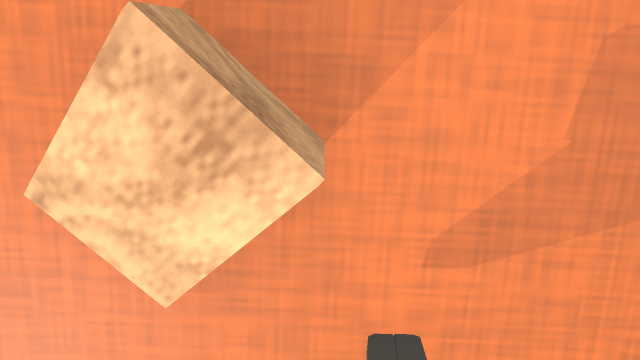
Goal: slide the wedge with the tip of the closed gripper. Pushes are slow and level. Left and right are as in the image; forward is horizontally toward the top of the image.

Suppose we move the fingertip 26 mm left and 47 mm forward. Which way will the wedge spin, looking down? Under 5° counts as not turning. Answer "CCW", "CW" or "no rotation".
CCW

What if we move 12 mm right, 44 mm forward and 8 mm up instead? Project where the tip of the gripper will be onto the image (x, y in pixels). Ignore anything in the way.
[462, 172]

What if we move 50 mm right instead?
[596, 340]
